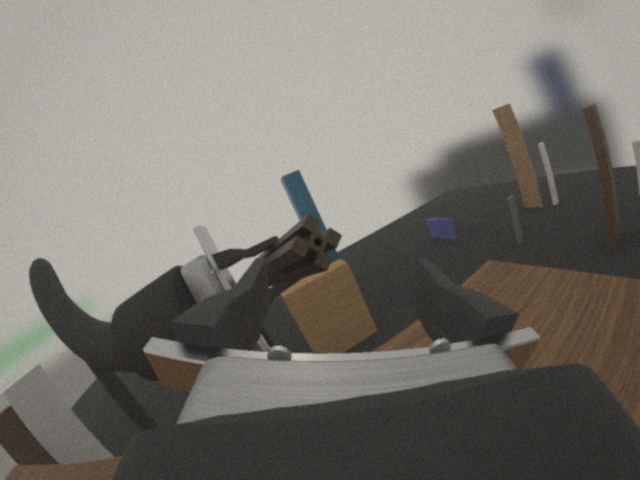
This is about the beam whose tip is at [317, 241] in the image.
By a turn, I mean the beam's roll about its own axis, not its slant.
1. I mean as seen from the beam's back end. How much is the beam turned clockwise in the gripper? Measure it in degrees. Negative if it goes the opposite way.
32
